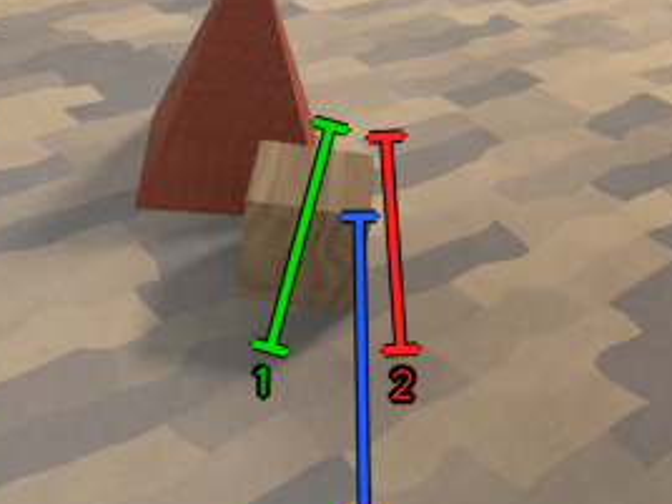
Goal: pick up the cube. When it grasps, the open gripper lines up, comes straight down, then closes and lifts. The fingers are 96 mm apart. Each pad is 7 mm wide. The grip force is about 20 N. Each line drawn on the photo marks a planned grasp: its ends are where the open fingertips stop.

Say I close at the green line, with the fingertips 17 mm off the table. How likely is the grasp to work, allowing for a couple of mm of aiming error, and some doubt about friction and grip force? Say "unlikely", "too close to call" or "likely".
likely
